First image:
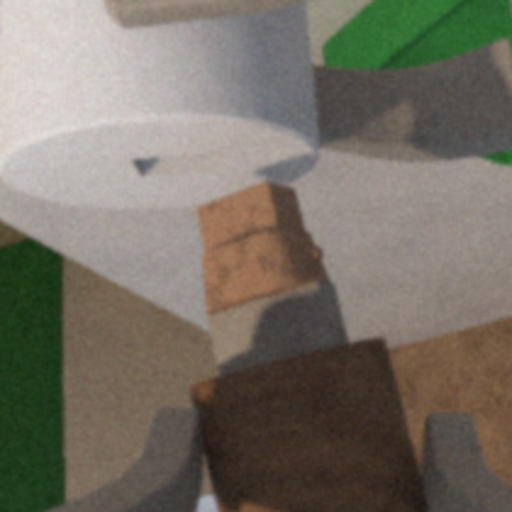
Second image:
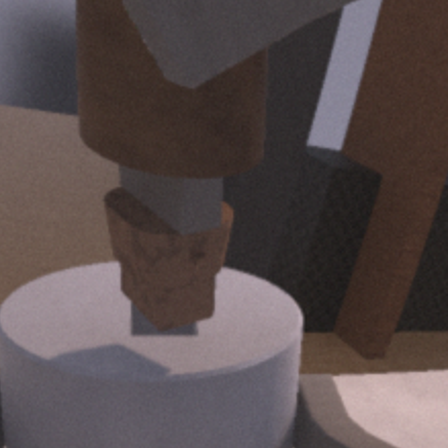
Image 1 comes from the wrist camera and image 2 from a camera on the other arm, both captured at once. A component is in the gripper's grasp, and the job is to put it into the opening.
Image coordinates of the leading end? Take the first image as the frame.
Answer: (245,196)
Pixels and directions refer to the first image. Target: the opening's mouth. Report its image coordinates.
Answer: (183,165)
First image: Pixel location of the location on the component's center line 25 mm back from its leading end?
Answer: (278,336)
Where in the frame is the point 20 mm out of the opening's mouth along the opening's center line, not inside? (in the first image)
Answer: (189,277)
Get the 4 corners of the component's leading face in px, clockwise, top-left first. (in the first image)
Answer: (197,206), (265,180), (292,187), (226,211)
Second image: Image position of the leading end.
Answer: (166,305)
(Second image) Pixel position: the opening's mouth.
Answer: (163,317)
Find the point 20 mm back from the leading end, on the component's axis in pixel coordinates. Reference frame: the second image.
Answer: (167,196)
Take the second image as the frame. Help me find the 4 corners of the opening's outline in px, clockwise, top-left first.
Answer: (131,301), (193,301), (198,336), (129,336)
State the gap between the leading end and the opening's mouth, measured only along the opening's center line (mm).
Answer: 6.7
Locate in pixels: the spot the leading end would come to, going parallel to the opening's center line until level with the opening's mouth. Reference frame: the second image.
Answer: (165,341)
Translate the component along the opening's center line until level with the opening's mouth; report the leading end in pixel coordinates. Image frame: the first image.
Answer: (242,159)
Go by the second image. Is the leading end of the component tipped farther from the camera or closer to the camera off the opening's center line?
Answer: Farther
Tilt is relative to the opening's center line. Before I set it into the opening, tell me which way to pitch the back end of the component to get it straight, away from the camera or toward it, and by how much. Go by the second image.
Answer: Away from the camera by 9°
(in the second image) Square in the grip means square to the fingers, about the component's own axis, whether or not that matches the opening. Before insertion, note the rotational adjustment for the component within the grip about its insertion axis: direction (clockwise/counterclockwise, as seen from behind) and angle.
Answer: Clockwise, 27°
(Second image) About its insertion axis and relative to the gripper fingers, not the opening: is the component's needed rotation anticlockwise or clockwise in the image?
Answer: clockwise
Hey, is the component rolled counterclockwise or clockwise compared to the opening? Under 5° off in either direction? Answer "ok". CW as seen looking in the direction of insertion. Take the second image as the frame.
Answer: Counterclockwise
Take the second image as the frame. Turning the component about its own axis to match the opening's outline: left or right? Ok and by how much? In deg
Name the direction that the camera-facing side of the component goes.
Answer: 27° left
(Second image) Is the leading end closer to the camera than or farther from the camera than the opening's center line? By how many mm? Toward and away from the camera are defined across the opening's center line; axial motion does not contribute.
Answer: 10.6 mm closer
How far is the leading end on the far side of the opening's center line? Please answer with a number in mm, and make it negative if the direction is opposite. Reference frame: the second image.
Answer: -10.6
